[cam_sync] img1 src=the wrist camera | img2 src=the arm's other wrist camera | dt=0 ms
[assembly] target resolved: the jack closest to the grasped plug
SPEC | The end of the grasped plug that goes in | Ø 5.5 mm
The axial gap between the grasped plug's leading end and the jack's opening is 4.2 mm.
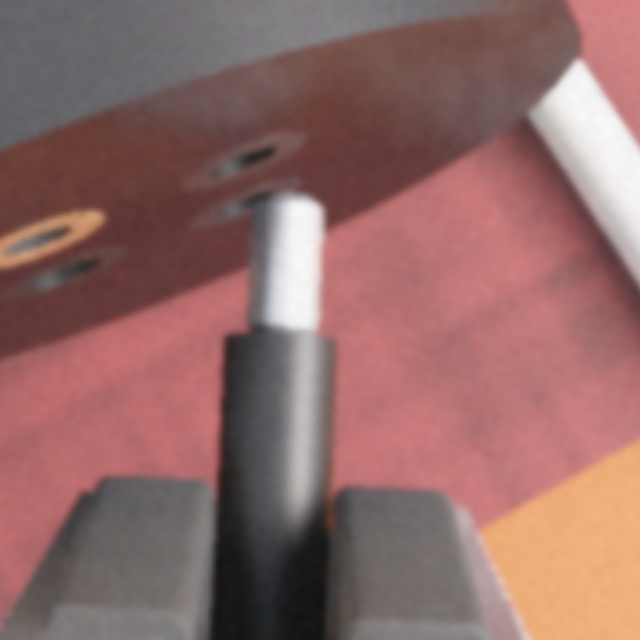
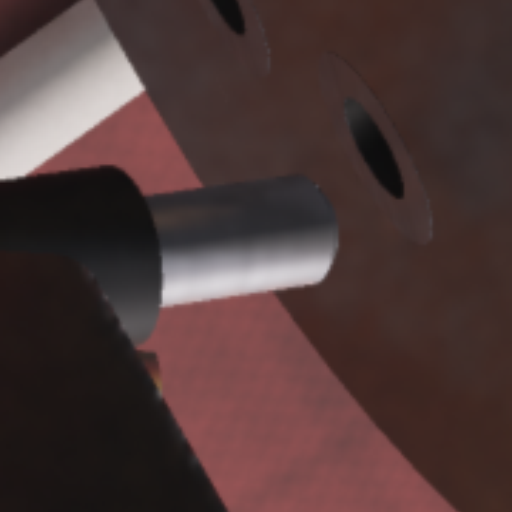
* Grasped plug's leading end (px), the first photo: (287, 199)
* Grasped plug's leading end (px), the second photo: (318, 226)
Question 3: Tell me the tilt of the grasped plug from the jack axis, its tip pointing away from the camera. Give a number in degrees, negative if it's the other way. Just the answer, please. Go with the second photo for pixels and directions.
+17.6
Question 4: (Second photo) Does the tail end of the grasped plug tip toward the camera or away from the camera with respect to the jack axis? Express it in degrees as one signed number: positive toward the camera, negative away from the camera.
+17.6
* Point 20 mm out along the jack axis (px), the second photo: (18, 330)
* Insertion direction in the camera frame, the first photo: [-0.36, -0.93, 0.07]
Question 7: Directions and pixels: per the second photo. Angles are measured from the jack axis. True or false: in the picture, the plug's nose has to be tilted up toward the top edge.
True
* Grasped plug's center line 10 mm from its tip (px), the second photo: (137, 253)
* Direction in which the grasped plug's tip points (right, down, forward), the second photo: [0.94, -0.12, 0.31]
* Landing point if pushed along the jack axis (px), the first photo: (267, 149)
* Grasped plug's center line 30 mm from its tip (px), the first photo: (269, 587)
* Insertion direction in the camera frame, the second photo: [0.89, -0.45, 0.07]
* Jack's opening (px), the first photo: (243, 161)
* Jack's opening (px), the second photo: (374, 148)
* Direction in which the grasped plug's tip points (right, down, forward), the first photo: [0.05, -0.99, 0.10]
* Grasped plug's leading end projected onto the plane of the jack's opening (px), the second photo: (393, 188)
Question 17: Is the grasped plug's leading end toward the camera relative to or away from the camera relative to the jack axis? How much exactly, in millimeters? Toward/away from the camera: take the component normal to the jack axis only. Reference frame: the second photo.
Away, 0.6 mm
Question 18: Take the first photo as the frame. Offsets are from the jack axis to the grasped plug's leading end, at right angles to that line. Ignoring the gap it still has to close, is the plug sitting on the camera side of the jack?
Yes
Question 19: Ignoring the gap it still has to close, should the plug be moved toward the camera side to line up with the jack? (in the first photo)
No
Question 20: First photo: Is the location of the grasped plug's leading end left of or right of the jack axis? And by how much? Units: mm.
Right, 2.1 mm
